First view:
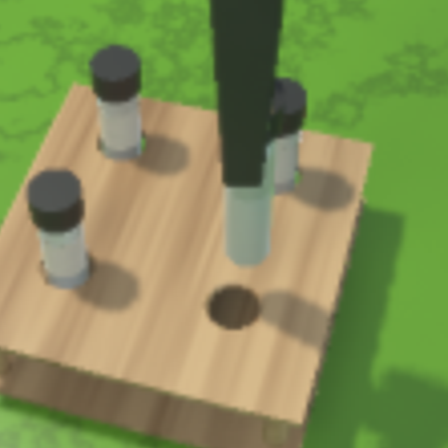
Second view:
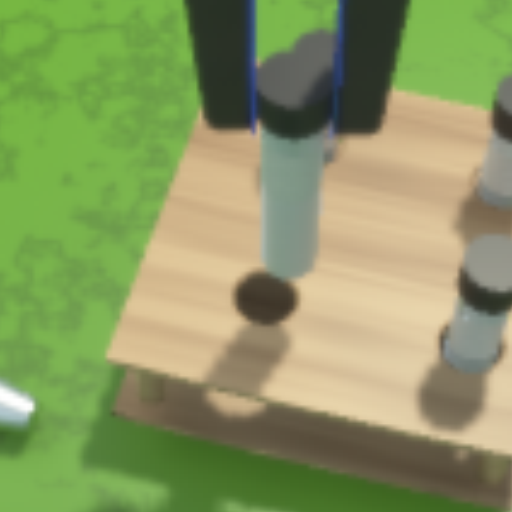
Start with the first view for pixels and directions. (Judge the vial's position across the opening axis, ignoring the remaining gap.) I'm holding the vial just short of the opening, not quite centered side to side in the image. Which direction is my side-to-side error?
Rightward.

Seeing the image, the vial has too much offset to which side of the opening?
The right

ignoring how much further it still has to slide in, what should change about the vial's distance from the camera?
make it closer

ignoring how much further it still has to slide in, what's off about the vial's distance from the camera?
it's too far

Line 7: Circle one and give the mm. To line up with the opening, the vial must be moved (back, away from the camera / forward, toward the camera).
Forward, toward the camera, 3 mm
